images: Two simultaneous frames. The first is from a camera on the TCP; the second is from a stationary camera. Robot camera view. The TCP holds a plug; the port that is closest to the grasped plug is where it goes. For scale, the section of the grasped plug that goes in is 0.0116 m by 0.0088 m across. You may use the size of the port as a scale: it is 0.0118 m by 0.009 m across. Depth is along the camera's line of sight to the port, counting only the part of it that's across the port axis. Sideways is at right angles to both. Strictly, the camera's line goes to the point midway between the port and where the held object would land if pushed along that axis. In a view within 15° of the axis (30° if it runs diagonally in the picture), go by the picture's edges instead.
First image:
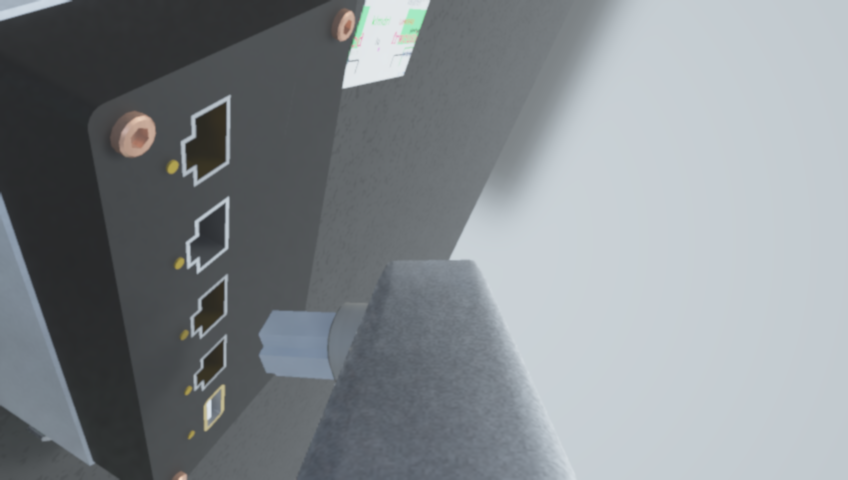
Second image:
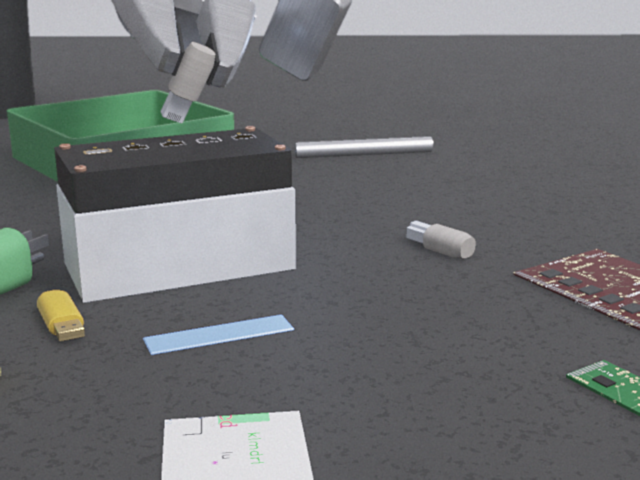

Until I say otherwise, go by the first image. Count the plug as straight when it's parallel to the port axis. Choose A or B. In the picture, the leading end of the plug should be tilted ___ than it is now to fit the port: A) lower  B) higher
B
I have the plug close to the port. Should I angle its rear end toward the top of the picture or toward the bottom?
Bottom
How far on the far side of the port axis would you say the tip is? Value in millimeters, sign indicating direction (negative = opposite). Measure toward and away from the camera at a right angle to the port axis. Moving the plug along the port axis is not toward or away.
0.0
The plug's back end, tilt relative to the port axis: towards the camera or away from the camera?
Towards
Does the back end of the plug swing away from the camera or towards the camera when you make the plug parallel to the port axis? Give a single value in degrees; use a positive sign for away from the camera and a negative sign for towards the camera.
14
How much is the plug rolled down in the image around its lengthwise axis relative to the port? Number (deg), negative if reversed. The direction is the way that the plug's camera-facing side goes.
-2
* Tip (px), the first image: (273, 343)
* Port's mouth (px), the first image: (213, 307)
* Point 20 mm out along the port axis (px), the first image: (294, 355)
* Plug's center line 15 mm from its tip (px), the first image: (343, 346)
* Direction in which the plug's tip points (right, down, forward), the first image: [-0.97, 0.00, 0.24]
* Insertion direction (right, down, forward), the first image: [-0.87, -0.46, 0.16]
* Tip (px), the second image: (171, 117)
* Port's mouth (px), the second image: (172, 143)
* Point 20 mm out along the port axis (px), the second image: (170, 108)
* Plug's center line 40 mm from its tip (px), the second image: (201, 53)
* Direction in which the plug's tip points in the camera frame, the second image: [-0.46, 0.81, 0.37]
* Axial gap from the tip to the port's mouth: 14.9 mm
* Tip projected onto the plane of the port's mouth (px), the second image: (172, 143)
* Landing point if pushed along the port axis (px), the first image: (213, 307)
